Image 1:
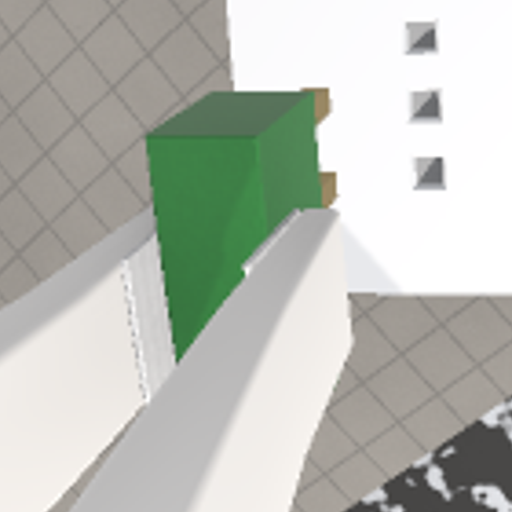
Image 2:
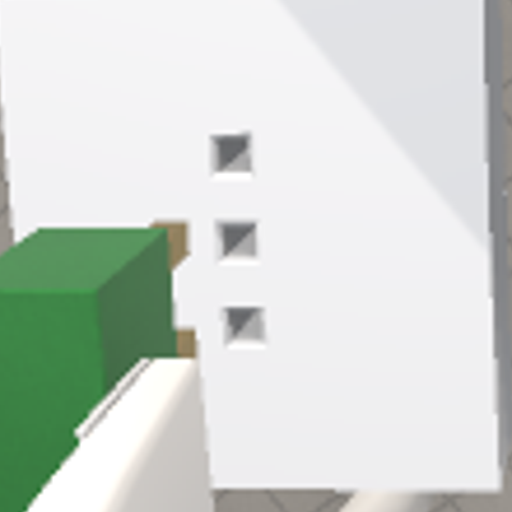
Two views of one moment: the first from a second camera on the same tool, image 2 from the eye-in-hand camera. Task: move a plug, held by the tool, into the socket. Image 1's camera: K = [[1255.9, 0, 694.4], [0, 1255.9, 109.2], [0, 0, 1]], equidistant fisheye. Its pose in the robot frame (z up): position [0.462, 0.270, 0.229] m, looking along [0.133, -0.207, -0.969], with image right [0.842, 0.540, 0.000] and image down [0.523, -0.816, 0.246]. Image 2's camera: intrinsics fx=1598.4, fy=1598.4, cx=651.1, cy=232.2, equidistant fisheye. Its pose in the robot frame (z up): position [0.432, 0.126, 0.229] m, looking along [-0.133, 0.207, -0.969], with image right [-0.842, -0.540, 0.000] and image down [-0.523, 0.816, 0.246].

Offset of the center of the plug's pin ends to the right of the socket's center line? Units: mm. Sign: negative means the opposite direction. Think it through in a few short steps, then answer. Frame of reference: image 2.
Tip at (181, 344), socket at (237, 243)
Gap along the axis ≈ 44.3 mm
Pushed straight in, it lands at (272, 242)
Its miss has a component of 34.8 px to the right
Scale that way ≈ 7.11 px/mm
Offset = 34.8 / 7.11 = 4.9 mm
Final answer: 4.9
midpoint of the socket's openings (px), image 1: (423, 105)
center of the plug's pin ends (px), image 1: (324, 184)
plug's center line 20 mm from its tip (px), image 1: (280, 233)
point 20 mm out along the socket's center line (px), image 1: (397, 136)
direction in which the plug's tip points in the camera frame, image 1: [0.00, -0.25, 0.97]
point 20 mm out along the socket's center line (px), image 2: (198, 284)
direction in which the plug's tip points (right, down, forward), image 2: [0.00, -0.25, 0.97]
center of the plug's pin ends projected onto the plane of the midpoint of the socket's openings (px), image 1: (396, 106)
